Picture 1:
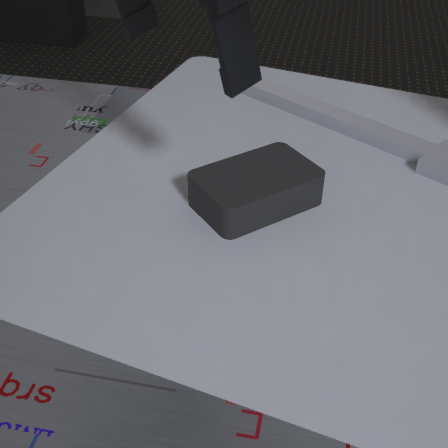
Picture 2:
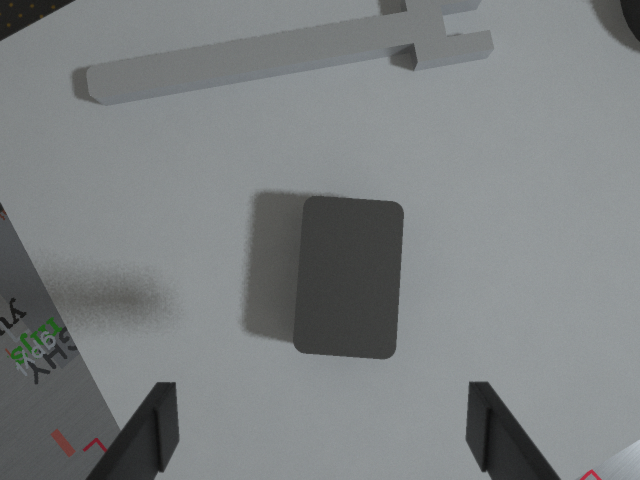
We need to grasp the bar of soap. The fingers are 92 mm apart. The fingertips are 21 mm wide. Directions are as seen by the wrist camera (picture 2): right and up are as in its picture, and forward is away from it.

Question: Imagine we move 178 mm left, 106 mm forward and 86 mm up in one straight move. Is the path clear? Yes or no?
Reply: Yes
